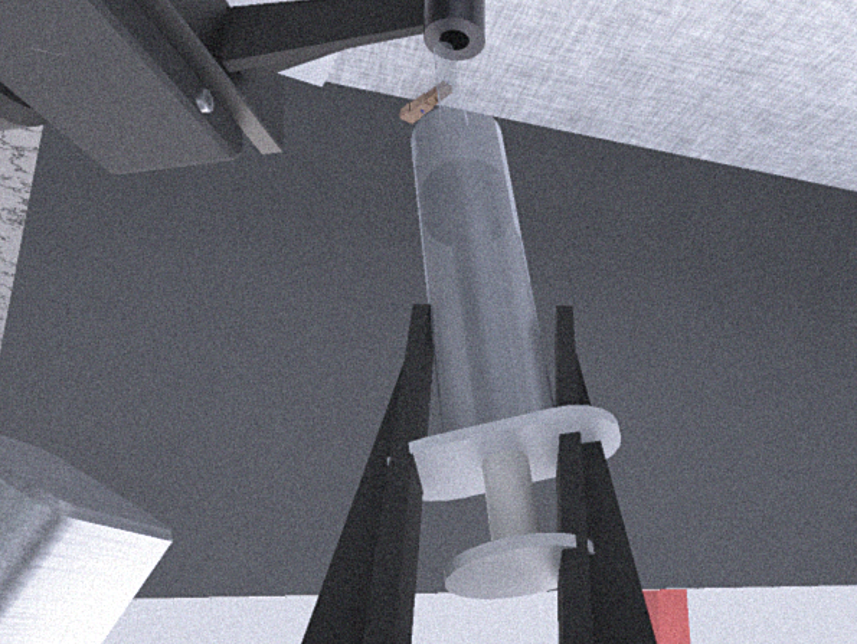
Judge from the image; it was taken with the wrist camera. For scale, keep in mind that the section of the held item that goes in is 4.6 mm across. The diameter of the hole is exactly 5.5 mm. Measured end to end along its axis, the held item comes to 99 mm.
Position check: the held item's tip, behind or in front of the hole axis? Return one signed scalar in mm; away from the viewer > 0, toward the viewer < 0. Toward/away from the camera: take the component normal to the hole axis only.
+1.1
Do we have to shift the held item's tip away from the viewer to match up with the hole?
no
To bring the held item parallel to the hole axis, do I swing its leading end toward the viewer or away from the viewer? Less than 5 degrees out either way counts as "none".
toward
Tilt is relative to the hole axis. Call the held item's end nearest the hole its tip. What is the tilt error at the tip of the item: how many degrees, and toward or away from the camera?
15° away from the camera
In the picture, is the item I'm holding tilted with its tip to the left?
Yes
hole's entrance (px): [454, 40]
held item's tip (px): [443, 50]
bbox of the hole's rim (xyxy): [439, 29, 469, 50]
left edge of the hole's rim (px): [439, 38]
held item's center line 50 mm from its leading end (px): [474, 257]
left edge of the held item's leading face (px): [433, 50]
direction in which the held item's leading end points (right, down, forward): [-0.17, -0.84, 0.52]
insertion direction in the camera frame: [-0.03, -0.95, 0.30]
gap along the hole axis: 1.6 mm
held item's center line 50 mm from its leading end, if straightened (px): [438, 301]
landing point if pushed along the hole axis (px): [443, 43]
